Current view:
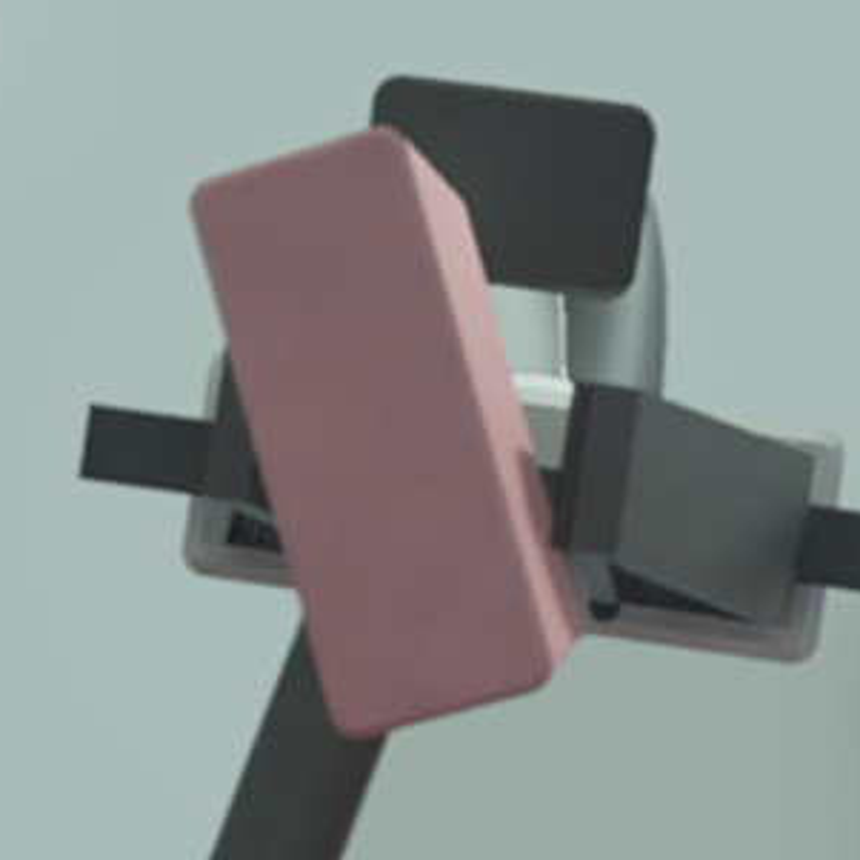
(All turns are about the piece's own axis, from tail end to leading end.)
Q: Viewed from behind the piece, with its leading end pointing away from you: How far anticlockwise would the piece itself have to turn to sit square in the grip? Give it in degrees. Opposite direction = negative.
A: 24
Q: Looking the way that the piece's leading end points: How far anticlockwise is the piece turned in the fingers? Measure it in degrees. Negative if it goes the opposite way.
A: -24
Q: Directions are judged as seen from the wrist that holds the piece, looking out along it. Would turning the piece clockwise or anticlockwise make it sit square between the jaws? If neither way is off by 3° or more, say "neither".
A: Anticlockwise
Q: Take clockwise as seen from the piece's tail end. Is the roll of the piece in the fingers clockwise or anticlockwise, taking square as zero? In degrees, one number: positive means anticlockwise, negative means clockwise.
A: -24
